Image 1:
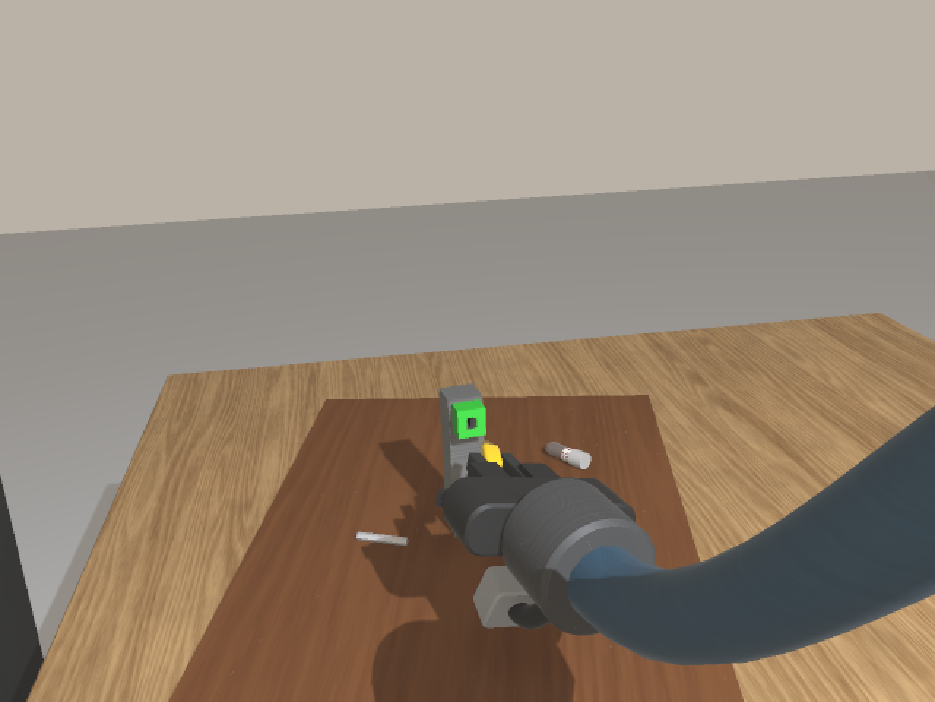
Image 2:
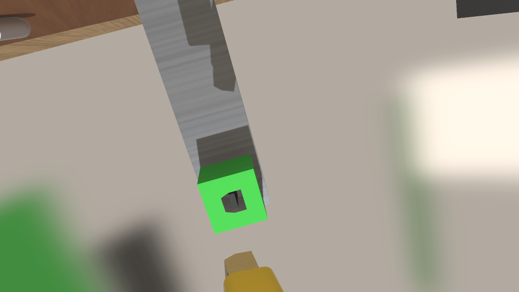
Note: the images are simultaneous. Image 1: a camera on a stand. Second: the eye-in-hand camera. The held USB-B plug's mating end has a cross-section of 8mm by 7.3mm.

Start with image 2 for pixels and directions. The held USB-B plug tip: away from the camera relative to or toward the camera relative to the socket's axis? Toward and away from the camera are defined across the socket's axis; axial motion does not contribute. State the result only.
toward
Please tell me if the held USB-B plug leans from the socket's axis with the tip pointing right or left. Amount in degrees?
left, 10 degrees
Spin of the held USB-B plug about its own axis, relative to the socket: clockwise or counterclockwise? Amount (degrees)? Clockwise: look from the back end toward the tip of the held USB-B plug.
clockwise, 13 degrees
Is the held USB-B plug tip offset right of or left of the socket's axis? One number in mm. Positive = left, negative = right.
-0.4
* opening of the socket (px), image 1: (471, 423)
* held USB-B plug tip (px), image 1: (486, 446)
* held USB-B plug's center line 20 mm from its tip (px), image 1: (490, 459)
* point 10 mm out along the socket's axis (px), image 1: (475, 428)
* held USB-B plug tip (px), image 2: (238, 266)
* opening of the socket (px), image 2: (233, 202)
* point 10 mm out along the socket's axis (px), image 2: (234, 216)
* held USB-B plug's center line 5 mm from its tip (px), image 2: (242, 277)
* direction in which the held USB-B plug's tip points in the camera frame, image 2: [-0.27, -0.24, 0.93]
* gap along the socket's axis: 37.9 mm
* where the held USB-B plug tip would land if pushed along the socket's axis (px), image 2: (234, 199)
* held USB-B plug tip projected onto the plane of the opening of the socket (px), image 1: (471, 424)
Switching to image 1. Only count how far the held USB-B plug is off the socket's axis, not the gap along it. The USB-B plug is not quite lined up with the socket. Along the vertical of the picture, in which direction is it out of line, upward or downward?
Downward
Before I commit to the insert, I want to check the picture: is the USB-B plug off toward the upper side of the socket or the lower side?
It's off toward the lower side in the picture.
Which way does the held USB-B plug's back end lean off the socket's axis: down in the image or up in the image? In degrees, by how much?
down, 1 degree
